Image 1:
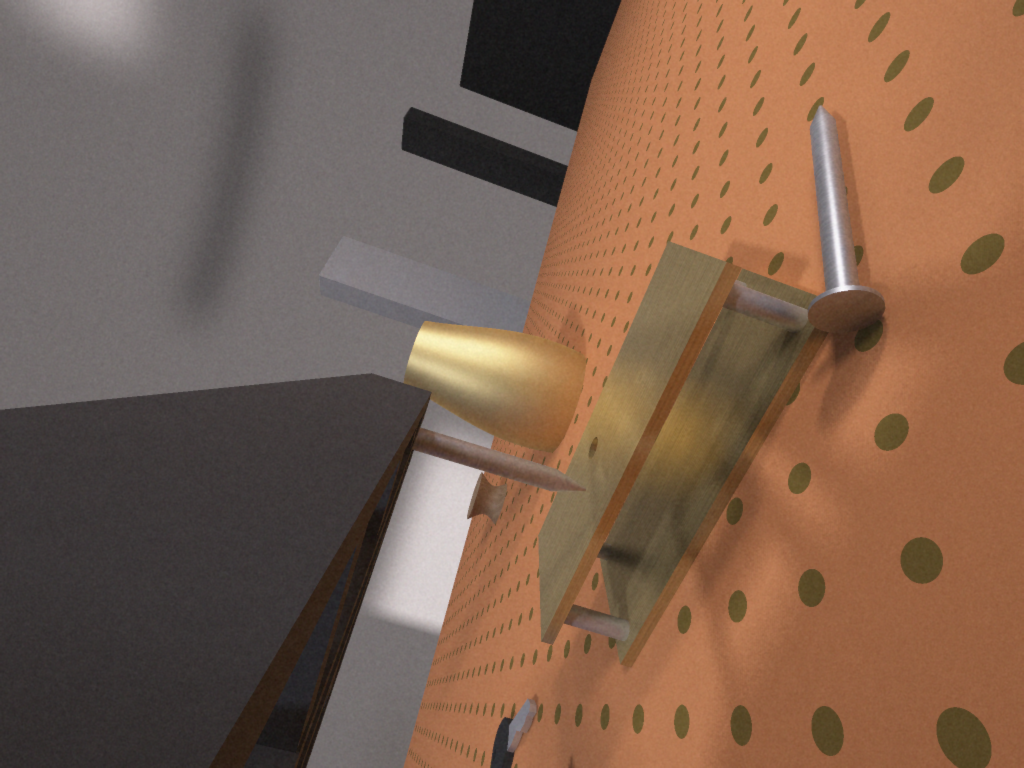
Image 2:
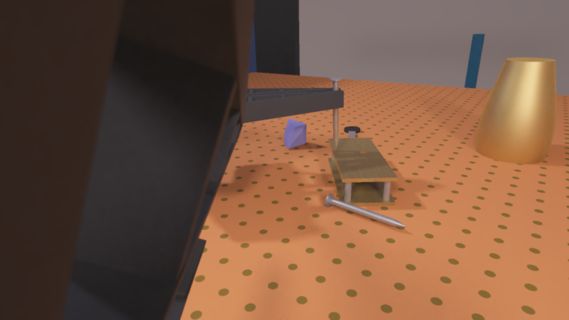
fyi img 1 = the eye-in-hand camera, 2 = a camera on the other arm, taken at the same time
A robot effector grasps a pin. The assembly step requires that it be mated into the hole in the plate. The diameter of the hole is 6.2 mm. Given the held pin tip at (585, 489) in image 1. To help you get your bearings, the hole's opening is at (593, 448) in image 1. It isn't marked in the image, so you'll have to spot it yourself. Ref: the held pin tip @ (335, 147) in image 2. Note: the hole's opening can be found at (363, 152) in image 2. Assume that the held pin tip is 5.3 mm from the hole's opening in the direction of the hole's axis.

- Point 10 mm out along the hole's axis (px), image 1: (557, 436)
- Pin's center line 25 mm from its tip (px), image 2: (335, 120)
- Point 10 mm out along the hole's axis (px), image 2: (363, 141)
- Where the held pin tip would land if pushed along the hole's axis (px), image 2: (335, 153)
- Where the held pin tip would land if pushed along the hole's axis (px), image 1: (608, 497)
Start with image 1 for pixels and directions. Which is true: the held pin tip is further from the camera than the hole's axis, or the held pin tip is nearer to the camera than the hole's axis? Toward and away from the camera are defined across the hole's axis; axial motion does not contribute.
Nearer
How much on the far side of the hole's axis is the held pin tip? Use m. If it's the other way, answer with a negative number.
-0.0225
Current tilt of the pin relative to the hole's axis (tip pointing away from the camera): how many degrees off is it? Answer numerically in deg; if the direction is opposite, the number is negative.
1.4
